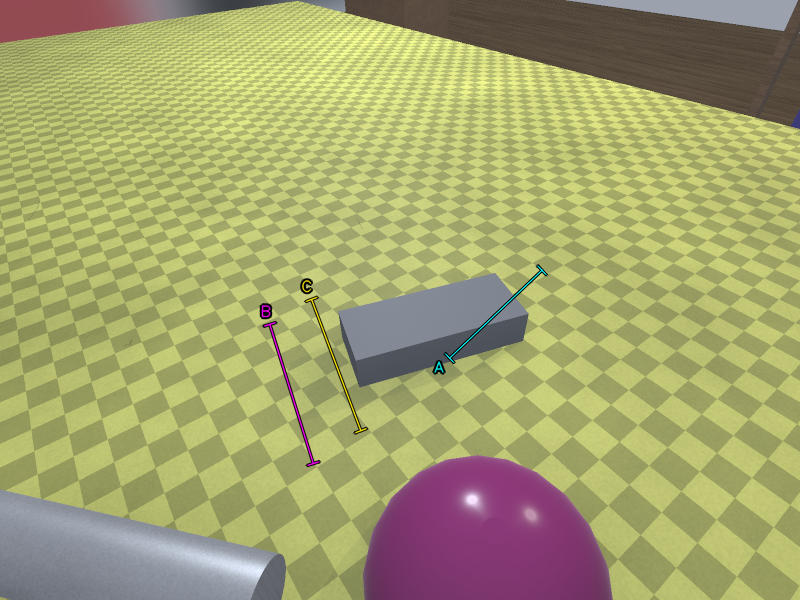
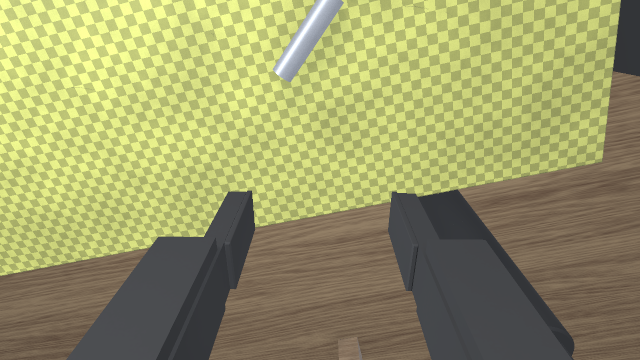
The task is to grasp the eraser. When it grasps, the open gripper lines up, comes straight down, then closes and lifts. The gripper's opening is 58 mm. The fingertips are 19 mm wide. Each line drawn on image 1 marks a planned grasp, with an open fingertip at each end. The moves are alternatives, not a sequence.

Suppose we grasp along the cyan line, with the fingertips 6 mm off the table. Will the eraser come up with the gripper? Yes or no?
No

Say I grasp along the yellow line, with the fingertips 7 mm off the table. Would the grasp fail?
No
